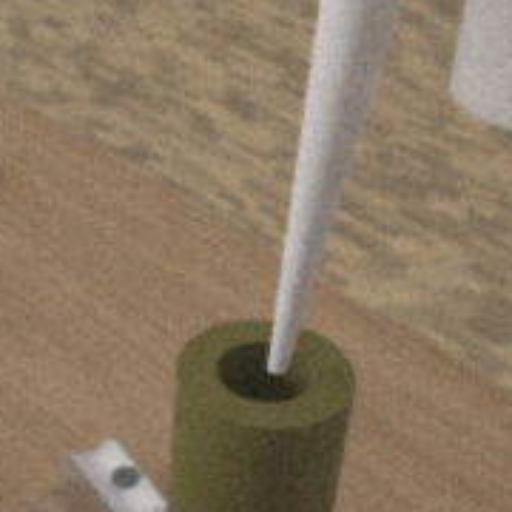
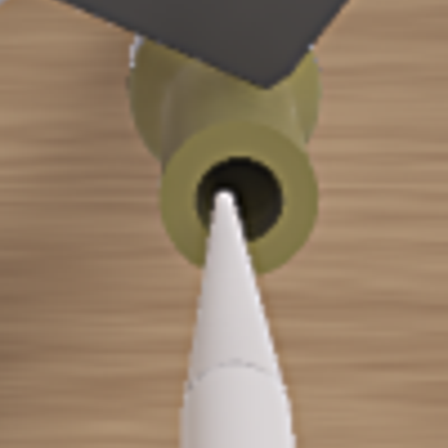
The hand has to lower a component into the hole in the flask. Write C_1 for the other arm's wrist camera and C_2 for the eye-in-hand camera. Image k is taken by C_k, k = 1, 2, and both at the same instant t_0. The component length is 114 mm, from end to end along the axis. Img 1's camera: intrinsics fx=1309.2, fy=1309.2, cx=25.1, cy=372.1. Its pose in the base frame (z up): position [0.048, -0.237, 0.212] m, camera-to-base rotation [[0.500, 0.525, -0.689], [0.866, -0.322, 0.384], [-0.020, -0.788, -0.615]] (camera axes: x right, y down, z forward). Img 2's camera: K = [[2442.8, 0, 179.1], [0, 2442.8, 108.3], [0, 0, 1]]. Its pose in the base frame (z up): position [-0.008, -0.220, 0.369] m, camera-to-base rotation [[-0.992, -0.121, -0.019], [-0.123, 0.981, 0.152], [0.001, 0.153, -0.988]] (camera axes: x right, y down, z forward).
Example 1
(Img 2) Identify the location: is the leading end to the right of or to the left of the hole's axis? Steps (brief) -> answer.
Leading end at (223, 200), hole at (239, 200)
Gap along the axis ≈ 1.3 mm
Pushed straight in, it lands at (223, 197)
Its miss has a component of 15.7 px to the left
Scale that way ≈ 10.61 px/mm
Offset = 15.7 / 10.61 = 1.5 mm
Final answer: left
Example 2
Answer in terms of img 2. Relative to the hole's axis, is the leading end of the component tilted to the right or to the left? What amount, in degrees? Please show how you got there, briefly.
Leading end at (223, 200)
50 mm back along its center line: (235, 411)
If it were straight, that would be at (236, 329)
The difference has a component of 0.4 px to the left
At about 13.55 px/mm, that's 0.4 / 13.55 = 0.0 mm
Its back end leans asin(0.0 / 50) = 0° that way
Final answer: 0°
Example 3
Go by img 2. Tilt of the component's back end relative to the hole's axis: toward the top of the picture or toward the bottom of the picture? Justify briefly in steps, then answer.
Leading end at (223, 200)
50 mm back along its center line: (235, 411)
If it were straight, that would be at (236, 329)
The difference has a component of 83.4 px toward the bottom of the picture
At about 13.16 px/mm, that's 83.4 / 13.16 = 6.3 mm
Its back end leans asin(6.3 / 50) = 7° that way, so its leading end points toward the top of the picture
Final answer: down
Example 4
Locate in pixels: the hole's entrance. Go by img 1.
(265, 371)
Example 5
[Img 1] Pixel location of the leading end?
(277, 369)
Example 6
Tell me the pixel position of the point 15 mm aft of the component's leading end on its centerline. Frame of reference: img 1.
(313, 207)
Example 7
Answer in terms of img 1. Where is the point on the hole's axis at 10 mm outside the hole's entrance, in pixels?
(276, 273)
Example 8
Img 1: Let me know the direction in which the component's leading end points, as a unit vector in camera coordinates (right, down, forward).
[-0.08, 0.83, 0.55]
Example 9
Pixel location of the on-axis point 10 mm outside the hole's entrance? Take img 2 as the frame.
(241, 221)
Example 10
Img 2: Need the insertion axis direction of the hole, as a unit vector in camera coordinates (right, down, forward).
[0.00, -0.15, 0.99]
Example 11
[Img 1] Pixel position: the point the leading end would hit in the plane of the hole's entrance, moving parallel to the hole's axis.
(275, 380)
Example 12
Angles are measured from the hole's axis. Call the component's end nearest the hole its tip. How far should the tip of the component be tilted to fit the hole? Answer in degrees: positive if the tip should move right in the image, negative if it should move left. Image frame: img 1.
+5°
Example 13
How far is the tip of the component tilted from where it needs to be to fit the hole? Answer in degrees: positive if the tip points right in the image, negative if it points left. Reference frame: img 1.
-5°
